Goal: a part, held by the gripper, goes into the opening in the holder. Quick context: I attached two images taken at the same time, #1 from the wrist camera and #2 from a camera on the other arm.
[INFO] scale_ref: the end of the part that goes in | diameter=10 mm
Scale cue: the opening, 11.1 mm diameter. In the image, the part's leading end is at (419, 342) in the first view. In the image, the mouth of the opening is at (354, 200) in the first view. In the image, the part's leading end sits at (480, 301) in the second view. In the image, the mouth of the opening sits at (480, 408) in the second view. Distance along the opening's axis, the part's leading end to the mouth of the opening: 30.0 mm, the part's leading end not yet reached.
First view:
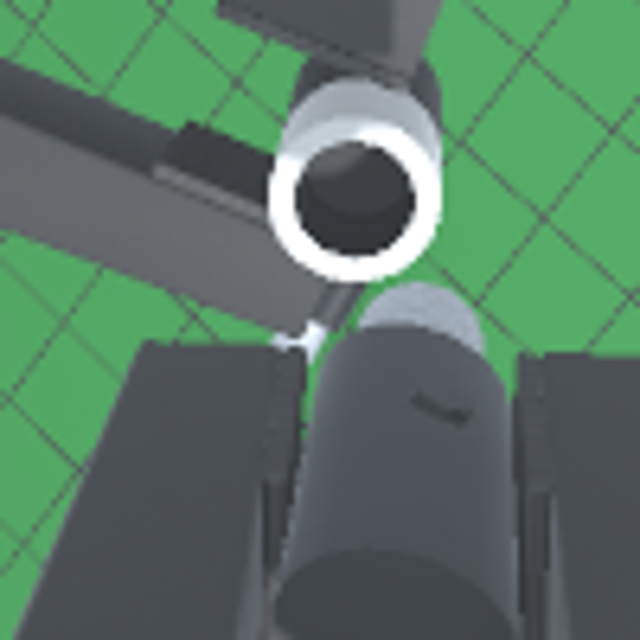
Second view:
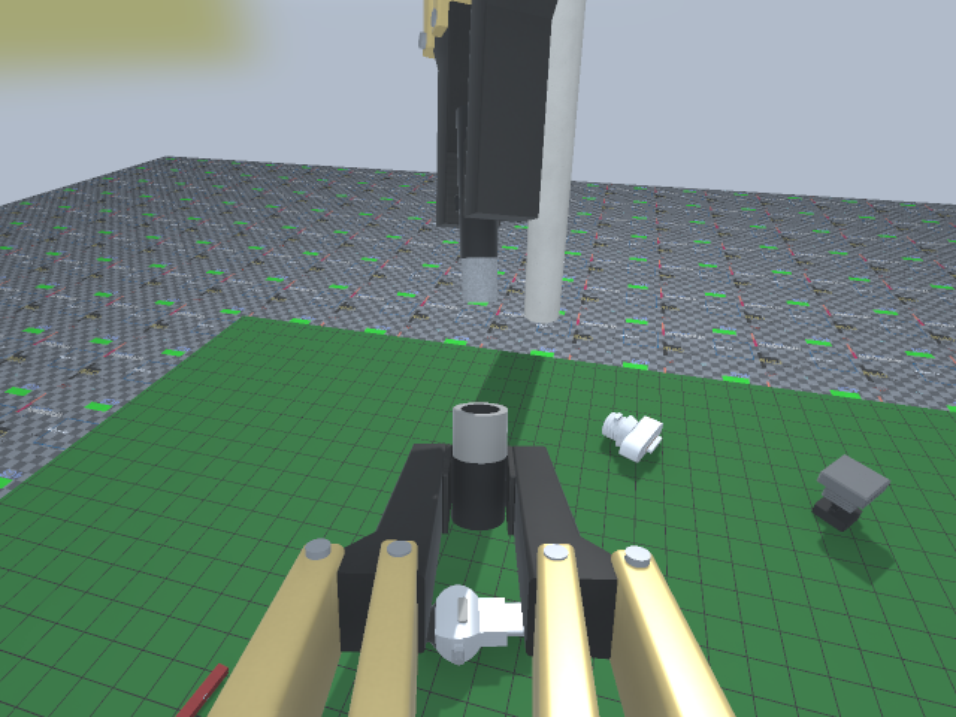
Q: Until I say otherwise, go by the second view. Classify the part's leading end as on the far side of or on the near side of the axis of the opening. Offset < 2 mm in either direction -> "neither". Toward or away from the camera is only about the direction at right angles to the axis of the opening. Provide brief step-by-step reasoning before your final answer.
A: The second view: tip at (480, 301), opening at (480, 408)
The first view: tip at (419, 342), opening at (354, 200)
Let g be the gap along the axis, d the offset away from the second view's camera, and s the offset to the right in the second view
s ≈ -0.7 mm
In the second view it looks 30.7 mm out along the axis: 0.97 g + 0.24 d = 30.7
In the first view it looks 6.4 mm across the axis (right is positive): 0.97 d - 0.26 s = 6.4
Solving: g = 30.1 mm, d = 6.4 mm
Answer: Far side
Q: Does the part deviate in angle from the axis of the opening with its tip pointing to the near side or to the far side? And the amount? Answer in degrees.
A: 2 degrees to the far side
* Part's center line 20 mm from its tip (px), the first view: (411, 437)
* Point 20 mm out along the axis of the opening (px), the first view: (345, 276)
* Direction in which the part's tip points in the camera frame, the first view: [0.04, -0.18, 0.98]
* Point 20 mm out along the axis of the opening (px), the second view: (482, 338)
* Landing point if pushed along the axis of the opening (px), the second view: (478, 403)
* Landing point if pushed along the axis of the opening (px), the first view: (422, 218)
